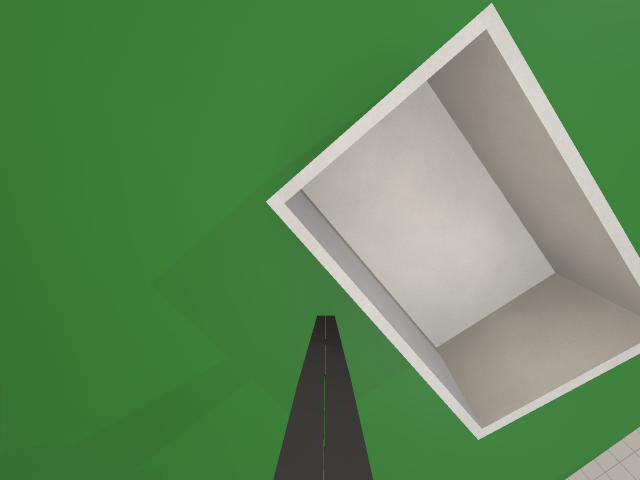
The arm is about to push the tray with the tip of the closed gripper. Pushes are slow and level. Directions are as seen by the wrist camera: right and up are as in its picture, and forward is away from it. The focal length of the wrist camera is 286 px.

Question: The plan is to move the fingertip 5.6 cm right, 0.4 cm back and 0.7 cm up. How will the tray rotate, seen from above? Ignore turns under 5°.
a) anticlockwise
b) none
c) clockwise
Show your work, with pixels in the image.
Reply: The push goes from (325, 320) to (437, 309).
In the image, it goes mostly right.
The center of mass is at (445, 241). Projected to the push's height, it's at (436, 234).
The push's line passes below the center of mass.
Pushing right, below the center of mass, turns it counterclockwise.
Answer: a

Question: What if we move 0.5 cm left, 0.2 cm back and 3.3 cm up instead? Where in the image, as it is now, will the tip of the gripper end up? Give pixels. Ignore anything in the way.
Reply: (315, 255)

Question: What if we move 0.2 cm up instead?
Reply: (325, 316)

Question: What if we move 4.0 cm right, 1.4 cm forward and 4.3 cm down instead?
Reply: (395, 389)
